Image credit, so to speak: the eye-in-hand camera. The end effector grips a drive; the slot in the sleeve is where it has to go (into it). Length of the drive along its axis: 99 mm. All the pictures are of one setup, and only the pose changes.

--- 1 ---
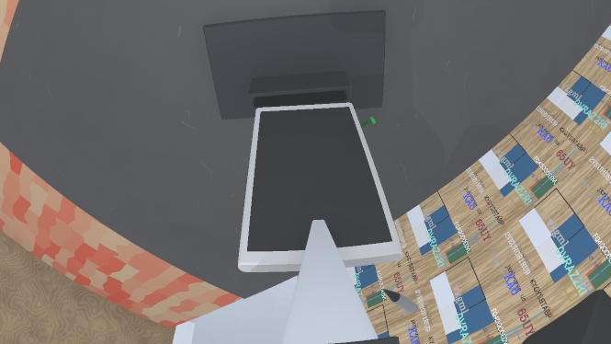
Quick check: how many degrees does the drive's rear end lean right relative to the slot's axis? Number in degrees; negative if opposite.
1
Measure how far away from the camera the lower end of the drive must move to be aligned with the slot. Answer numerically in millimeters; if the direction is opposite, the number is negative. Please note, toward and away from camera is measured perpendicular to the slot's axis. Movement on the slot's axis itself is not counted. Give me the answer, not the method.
-2.1
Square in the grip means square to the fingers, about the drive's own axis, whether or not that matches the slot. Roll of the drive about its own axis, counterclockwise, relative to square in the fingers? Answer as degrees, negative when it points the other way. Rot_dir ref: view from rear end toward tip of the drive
-1

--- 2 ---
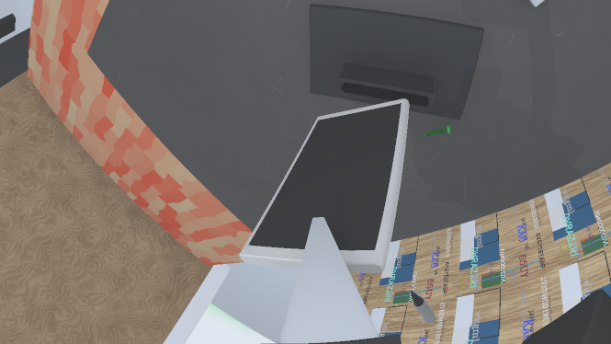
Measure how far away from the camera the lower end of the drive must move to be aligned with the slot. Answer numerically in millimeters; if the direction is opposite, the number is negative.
-0.8
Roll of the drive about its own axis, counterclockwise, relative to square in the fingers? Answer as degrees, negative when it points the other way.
23

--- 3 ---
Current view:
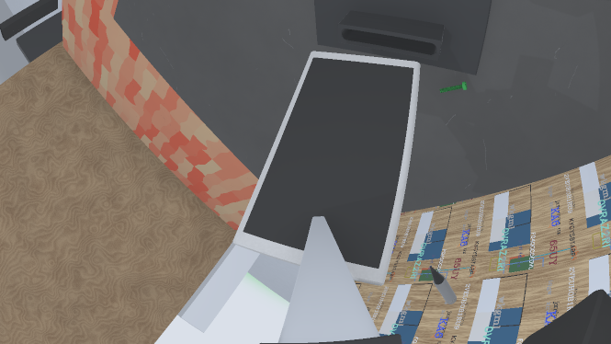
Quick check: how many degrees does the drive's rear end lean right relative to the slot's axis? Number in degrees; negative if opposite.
12
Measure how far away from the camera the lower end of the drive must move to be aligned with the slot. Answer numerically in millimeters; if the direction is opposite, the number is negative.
2.2
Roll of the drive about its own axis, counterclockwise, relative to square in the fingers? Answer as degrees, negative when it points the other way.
1

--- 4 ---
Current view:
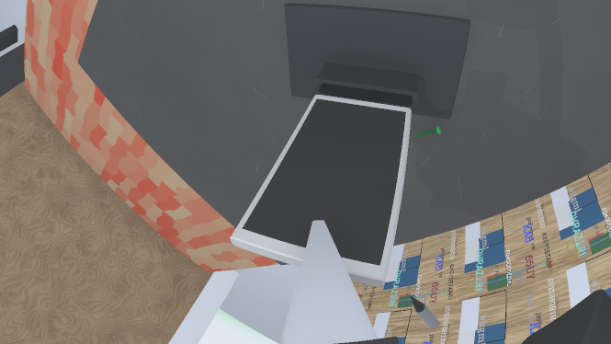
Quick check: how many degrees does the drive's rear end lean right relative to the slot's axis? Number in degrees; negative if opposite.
0
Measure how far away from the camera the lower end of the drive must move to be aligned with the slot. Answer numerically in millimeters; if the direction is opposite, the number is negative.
0.0
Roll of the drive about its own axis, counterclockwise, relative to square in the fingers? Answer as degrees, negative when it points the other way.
0

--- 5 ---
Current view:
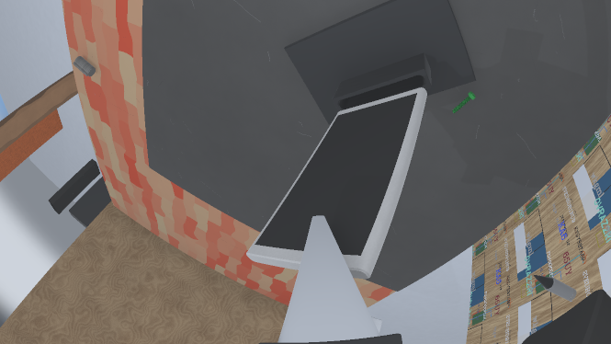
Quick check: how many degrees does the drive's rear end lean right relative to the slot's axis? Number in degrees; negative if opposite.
-7
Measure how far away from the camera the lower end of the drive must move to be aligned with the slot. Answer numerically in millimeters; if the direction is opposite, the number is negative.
4.9
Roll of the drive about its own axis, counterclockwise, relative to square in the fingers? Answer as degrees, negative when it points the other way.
31

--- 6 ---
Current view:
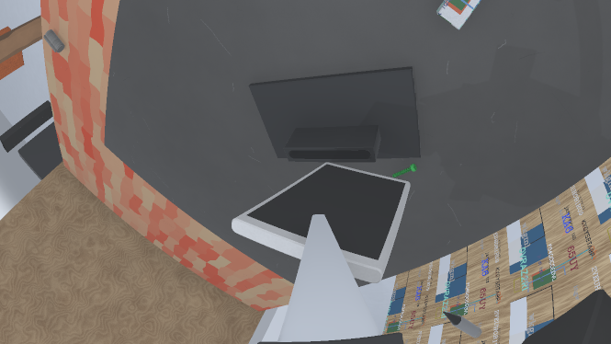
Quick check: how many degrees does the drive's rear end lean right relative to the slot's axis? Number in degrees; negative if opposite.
-10
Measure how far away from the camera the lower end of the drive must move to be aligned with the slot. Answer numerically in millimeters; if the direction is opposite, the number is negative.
4.2
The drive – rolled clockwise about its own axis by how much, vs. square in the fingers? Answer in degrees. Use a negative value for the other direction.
-2

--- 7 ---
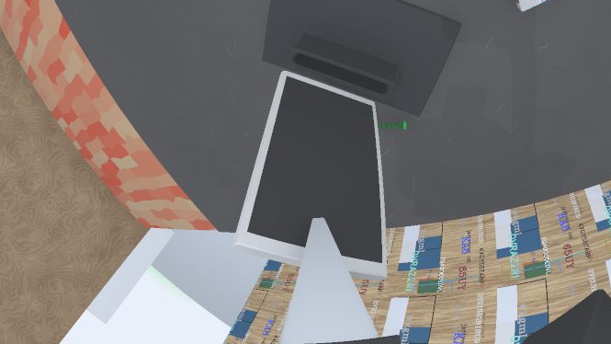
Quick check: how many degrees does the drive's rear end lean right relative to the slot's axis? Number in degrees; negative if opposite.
14
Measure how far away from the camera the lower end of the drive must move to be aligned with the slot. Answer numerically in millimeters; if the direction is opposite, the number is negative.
-6.6
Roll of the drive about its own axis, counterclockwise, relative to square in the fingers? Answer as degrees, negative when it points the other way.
-22

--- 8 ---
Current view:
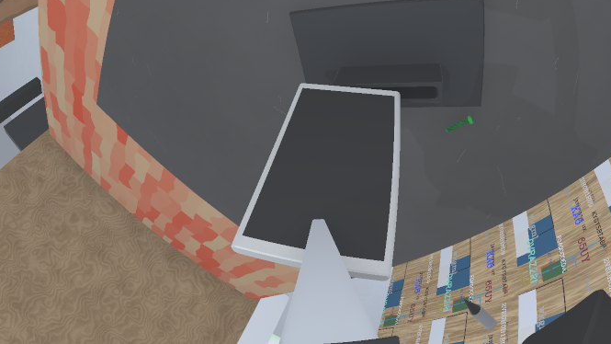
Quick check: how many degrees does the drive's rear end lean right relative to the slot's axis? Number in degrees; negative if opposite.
6
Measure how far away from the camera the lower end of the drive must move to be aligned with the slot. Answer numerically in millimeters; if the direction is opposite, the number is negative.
-3.0
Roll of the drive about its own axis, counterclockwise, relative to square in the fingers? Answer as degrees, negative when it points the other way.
0
